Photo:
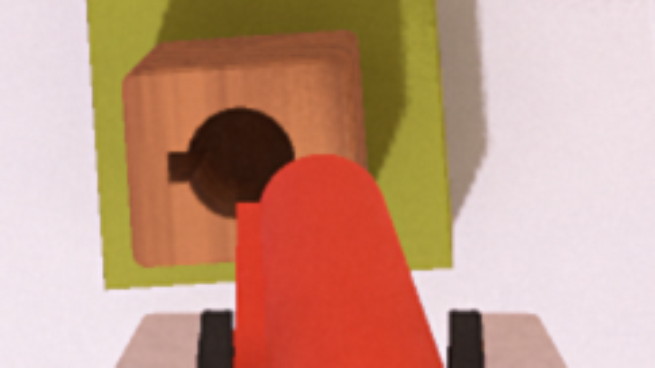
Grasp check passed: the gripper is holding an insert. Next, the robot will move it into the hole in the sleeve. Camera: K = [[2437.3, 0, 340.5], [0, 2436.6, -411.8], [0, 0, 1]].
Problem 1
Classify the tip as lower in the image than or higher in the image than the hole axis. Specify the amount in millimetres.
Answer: 2 mm higher
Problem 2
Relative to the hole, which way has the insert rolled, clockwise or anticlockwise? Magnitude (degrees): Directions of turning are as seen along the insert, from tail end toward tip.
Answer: 4° clockwise
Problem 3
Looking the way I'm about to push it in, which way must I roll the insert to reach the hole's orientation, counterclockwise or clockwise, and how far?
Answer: Counterclockwise, 4°.
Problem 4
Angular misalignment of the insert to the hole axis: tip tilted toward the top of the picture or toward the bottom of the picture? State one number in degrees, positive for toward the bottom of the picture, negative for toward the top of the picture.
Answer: 1
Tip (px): (322, 219)
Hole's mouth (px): (240, 163)
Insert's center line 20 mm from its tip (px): (332, 272)
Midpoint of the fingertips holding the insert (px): (341, 344)
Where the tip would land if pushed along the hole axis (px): (344, 142)
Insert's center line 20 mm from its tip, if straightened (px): (305, 279)
